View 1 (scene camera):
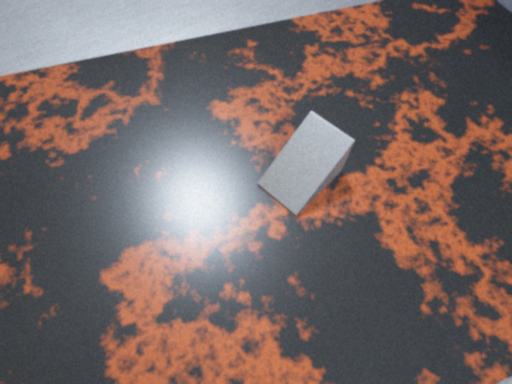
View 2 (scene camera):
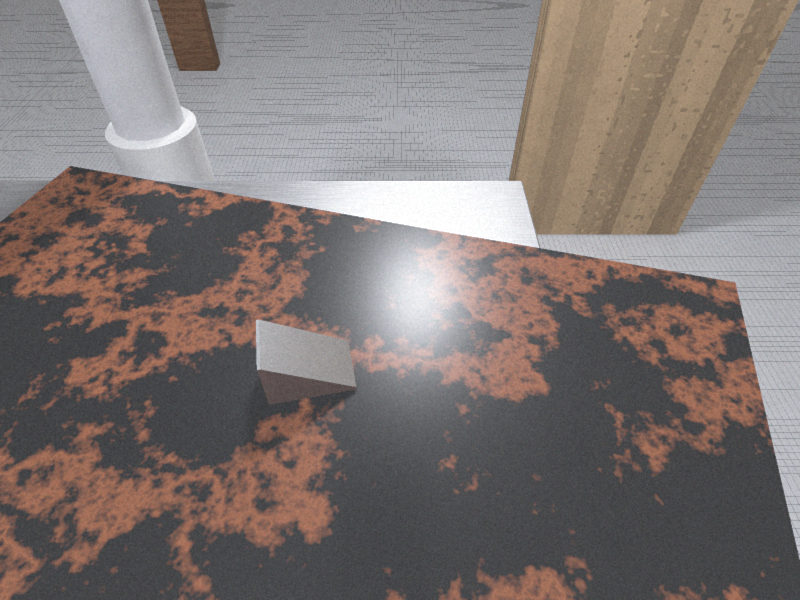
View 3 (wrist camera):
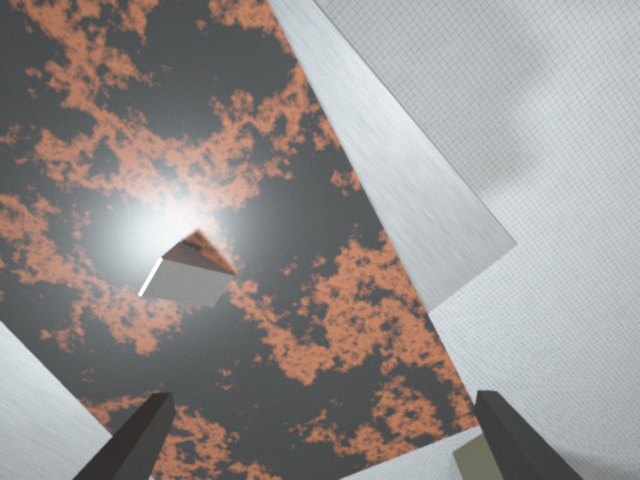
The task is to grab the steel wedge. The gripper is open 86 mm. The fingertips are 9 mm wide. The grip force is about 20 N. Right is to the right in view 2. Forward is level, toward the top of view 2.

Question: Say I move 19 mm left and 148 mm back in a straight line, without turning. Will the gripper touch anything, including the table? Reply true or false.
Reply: false
